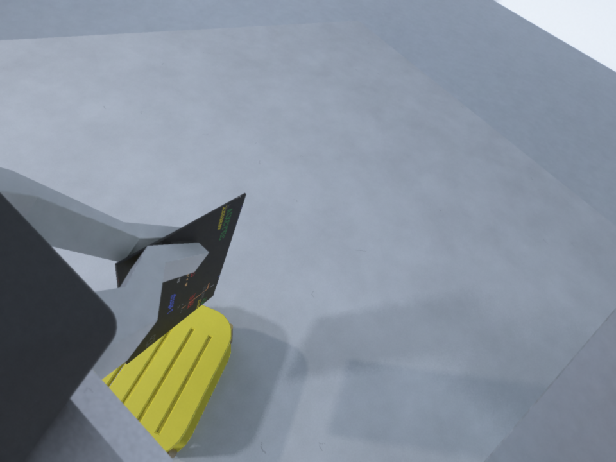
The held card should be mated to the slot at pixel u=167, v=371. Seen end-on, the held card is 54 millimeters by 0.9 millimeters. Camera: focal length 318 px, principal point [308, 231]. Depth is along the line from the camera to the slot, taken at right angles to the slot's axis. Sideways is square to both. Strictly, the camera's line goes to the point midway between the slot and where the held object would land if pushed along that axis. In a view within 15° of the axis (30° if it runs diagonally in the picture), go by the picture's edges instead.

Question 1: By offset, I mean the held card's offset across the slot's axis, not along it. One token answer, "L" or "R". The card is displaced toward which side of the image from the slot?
R
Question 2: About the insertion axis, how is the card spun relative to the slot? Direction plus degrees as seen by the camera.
CW 19°
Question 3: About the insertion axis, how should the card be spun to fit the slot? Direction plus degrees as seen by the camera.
CCW 19°
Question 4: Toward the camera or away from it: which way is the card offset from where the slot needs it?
Away
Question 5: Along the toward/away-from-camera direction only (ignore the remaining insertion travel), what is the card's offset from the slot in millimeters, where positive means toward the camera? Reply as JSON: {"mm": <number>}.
{"mm": -10.2}
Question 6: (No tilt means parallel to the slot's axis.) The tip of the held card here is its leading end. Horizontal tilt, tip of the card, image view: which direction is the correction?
Right
